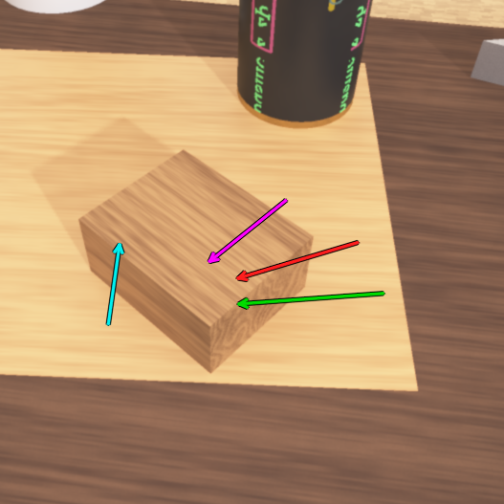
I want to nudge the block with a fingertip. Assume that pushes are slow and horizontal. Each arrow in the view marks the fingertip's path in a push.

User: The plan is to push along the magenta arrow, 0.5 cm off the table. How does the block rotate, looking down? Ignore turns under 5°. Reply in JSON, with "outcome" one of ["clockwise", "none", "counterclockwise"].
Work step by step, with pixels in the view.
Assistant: The push goes from (285, 200) to (209, 261).
In the view, it goes mostly left.
The center of mass is at (196, 254). Projected to the push's height, it's at (196, 272).
The push's line passes through the center of mass.
Pushing left, through the center of mass, slides it with almost no turn.
Answer: {"outcome": "none"}
